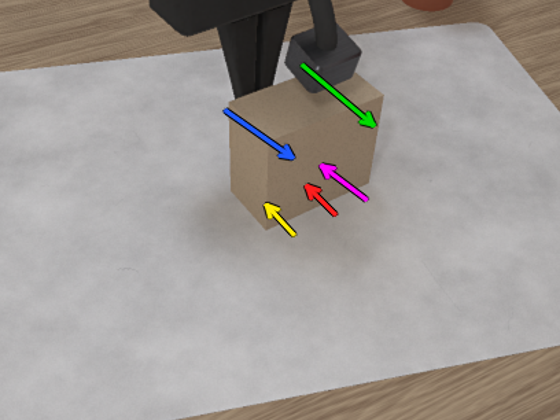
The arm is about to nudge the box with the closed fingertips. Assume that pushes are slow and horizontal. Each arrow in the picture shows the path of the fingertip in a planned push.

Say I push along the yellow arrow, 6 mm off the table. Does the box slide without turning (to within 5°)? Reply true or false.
false
